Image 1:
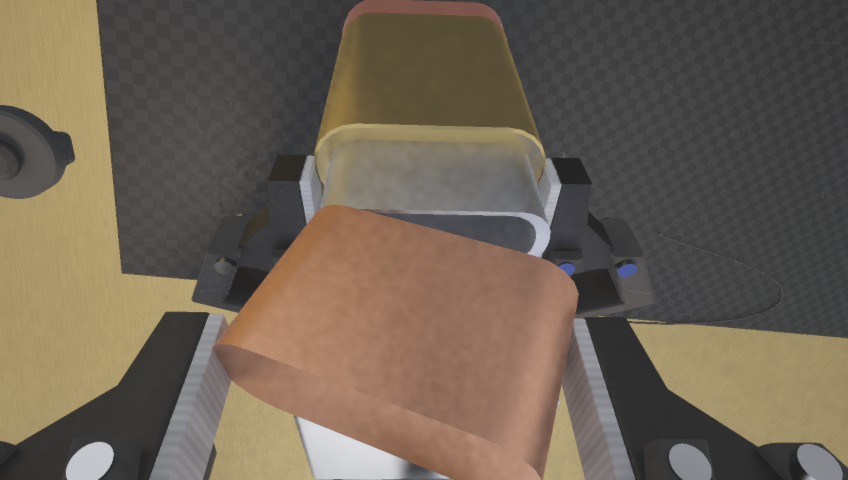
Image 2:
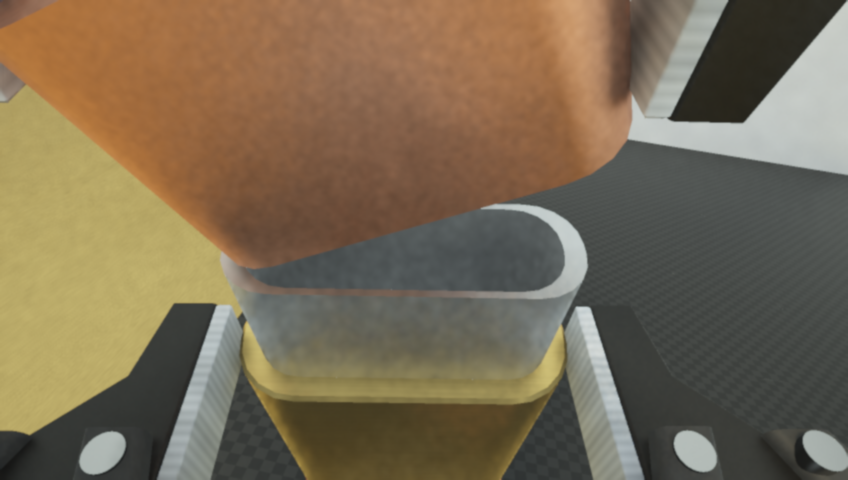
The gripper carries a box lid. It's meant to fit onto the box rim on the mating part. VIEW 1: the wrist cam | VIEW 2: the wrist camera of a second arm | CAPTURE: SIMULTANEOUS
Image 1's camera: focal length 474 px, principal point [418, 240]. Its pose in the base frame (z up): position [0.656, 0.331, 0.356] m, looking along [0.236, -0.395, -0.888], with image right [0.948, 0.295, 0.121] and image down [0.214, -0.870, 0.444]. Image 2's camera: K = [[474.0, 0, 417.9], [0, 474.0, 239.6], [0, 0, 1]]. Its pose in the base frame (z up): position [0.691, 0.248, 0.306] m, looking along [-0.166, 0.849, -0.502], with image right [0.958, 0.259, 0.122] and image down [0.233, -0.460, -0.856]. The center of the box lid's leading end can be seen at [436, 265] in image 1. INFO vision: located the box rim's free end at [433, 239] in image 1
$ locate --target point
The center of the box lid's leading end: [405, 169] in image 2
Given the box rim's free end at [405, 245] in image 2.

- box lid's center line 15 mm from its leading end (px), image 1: [402, 336]
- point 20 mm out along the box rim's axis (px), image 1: [438, 328]
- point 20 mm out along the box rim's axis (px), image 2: [406, 104]
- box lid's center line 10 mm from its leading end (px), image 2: [367, 98]
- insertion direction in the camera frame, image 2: [-0.03, 0.65, 0.76]
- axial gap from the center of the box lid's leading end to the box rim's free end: 9 mm
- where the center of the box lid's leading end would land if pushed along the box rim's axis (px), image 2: [405, 225]
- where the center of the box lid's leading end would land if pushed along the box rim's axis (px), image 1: [434, 227]
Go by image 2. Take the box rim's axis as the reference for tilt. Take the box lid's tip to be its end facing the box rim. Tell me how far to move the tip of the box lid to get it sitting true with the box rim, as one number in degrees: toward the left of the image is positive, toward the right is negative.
21.9°
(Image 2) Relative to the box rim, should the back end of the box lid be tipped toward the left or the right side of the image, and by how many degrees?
Toward the right side, 21.9 degrees
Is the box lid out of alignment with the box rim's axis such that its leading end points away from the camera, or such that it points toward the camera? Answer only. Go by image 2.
away
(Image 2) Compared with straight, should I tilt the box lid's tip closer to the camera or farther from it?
Closer to the camera.
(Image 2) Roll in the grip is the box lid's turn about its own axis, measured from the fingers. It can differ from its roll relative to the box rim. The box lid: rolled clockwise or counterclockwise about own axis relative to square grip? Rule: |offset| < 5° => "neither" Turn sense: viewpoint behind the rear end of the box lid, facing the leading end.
neither
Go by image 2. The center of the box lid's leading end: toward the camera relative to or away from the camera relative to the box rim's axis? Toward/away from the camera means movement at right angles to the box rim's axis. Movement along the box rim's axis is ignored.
away
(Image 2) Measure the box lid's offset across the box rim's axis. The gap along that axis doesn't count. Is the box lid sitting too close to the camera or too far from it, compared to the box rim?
Too far
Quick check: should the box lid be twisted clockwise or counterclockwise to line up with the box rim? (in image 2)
clockwise
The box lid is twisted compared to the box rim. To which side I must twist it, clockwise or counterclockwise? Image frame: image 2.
Clockwise
